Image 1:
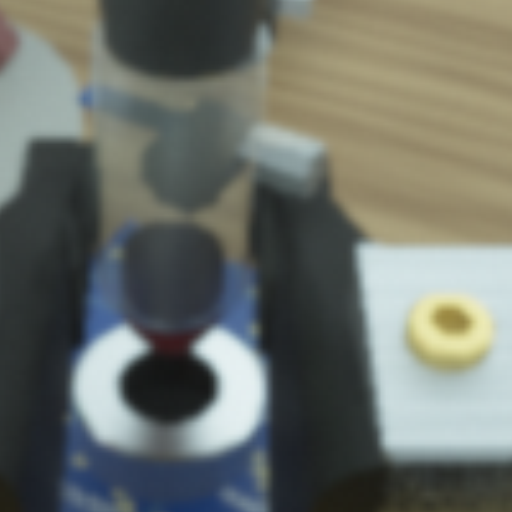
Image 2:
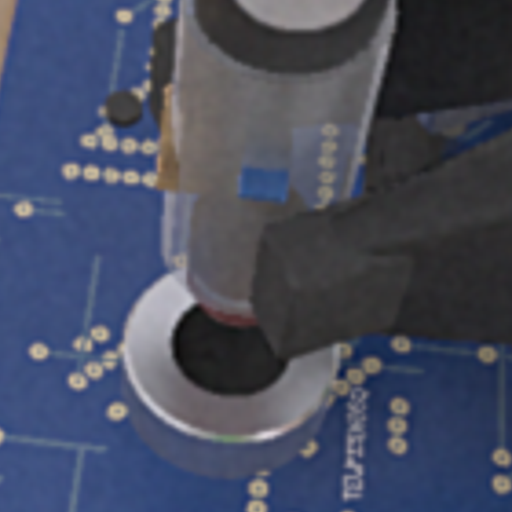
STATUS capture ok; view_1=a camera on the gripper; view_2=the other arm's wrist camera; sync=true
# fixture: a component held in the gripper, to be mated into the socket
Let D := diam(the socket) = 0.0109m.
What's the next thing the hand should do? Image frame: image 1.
It's lined up and straight, so guide it straight in.
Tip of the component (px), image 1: (171, 324)
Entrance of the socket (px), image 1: (169, 384)
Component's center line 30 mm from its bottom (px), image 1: (179, 69)
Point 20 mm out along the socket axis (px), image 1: (174, 241)
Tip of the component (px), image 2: (241, 288)
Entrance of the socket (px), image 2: (231, 344)
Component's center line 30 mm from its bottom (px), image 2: (282, 36)
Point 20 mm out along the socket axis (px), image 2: (253, 210)
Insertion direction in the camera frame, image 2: [0.00, 0.49, 0.87]
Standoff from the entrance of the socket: 9.1 mm
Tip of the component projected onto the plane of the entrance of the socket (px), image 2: (231, 344)
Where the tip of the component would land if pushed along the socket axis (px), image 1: (169, 385)

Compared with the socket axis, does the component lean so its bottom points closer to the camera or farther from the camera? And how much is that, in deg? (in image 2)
0.0°
